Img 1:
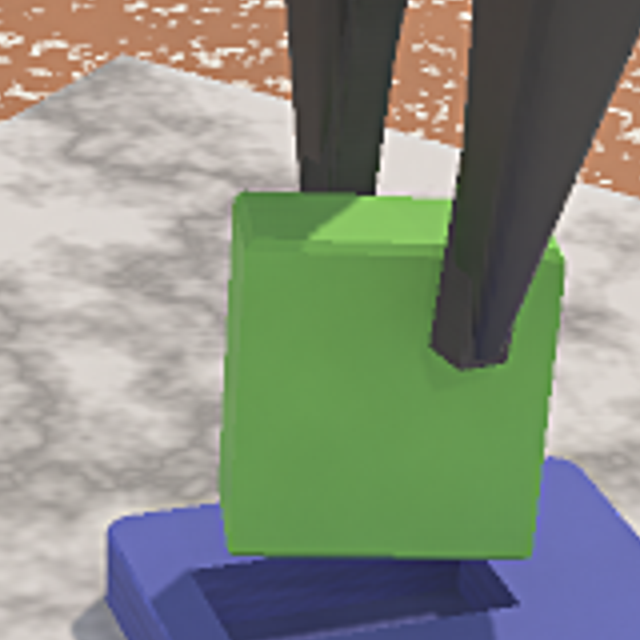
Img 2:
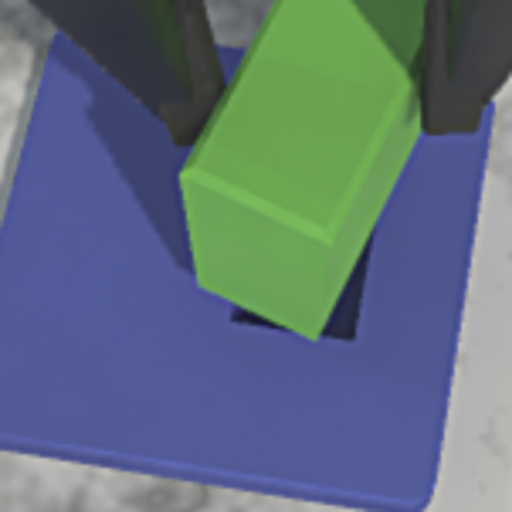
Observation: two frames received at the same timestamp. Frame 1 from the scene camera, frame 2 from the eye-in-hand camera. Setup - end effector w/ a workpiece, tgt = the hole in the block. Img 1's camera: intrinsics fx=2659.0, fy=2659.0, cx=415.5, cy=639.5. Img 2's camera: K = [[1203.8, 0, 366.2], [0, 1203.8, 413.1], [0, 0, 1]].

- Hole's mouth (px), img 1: (354, 587)
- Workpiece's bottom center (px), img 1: (371, 529)
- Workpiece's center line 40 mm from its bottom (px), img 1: (396, 245)
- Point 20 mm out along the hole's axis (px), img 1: (365, 459)
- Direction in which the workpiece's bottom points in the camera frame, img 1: [-0.08, 0.87, 0.48]
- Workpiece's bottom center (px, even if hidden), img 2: (314, 204)
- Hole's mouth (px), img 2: (314, 214)
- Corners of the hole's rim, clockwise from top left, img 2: (277, 94), (395, 112), (354, 341), (229, 321)
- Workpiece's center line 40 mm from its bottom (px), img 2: (328, 78)
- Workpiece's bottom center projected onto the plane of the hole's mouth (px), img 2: (316, 226)
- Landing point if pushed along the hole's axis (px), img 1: (367, 582)
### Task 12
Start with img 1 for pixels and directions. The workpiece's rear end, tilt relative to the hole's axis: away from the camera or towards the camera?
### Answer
Away
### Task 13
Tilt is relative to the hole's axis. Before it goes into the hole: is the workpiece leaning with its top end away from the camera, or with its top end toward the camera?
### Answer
away
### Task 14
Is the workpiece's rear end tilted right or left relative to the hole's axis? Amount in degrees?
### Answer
0°
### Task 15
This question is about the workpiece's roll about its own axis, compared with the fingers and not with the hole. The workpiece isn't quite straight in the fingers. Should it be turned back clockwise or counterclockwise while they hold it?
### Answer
It should be turned back counterclockwise, 28 degrees.
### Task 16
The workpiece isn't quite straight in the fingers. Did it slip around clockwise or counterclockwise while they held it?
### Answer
It slipped around clockwise, 28 degrees.
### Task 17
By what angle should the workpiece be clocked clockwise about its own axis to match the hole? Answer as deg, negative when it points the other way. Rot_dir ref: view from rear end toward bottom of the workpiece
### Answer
-15
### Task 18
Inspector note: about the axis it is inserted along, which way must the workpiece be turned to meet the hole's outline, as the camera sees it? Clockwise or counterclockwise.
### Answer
counterclockwise
